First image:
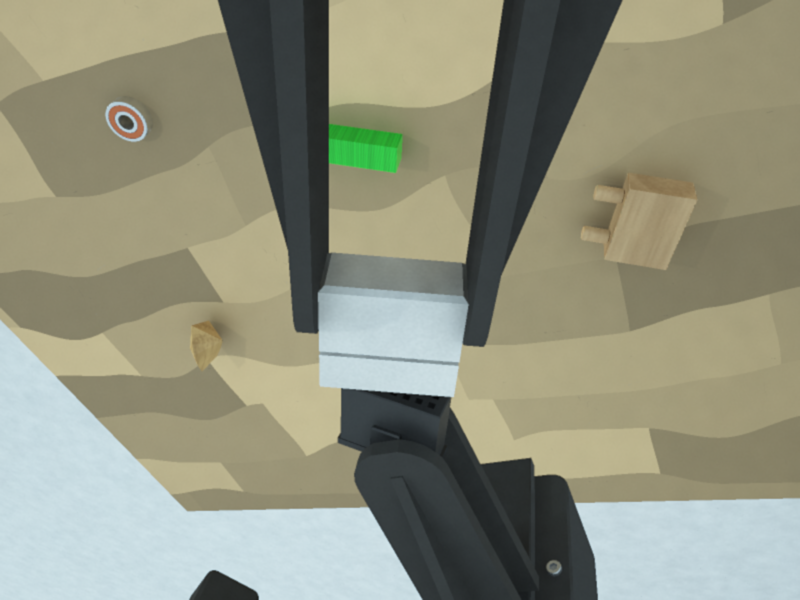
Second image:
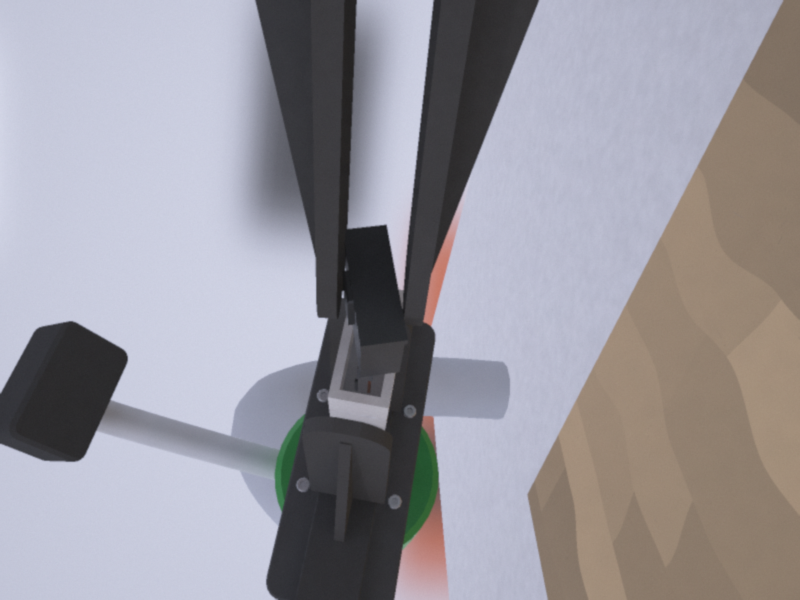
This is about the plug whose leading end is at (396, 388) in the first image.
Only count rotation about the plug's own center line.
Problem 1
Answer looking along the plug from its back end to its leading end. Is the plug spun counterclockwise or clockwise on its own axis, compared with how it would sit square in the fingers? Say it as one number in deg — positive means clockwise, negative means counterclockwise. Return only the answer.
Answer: -13
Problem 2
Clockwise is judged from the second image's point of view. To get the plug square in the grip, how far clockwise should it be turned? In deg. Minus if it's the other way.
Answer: 13
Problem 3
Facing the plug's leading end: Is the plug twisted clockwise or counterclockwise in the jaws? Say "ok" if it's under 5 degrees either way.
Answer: clockwise
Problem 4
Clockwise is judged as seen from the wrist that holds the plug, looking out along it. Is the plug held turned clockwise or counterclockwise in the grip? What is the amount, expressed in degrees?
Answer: counterclockwise, 13 degrees
